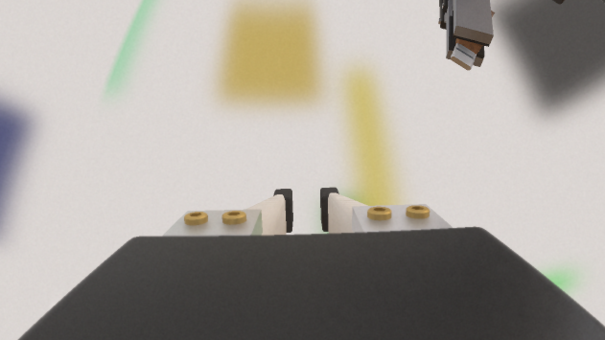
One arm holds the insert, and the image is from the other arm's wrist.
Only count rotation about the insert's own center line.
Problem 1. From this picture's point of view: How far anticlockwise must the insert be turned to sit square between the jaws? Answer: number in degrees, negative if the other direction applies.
11

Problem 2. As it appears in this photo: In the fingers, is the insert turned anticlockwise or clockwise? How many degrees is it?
11 degrees clockwise

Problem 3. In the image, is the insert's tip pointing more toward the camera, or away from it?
toward
